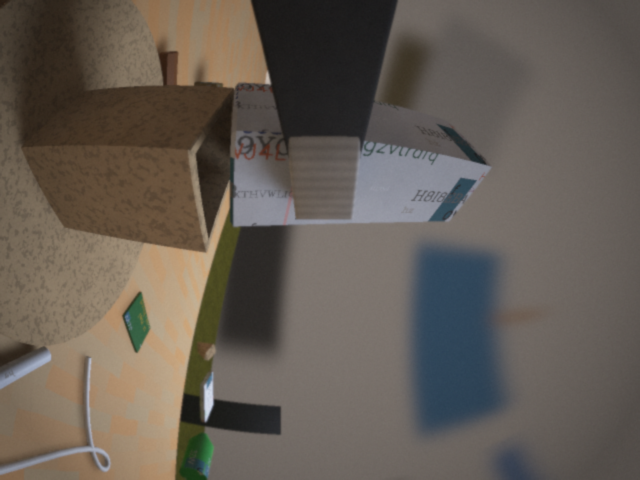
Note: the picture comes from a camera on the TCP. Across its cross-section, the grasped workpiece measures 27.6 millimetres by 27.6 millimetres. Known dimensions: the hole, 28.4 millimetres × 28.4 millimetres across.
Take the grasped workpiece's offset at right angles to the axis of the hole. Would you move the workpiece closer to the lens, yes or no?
No
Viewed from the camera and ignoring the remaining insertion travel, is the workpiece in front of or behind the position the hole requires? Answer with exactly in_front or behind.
in_front
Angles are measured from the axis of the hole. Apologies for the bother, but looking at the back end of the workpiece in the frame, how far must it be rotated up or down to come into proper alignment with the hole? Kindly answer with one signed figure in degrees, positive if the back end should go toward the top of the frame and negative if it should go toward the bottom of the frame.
-7°
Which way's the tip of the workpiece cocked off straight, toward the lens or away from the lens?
Toward
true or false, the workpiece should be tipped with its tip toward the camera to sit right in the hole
false
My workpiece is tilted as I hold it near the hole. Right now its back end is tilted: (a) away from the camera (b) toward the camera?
a
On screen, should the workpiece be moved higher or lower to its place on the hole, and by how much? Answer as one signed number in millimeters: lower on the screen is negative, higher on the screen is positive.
-4.7 mm
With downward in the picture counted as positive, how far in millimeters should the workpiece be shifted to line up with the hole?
+4.7 mm
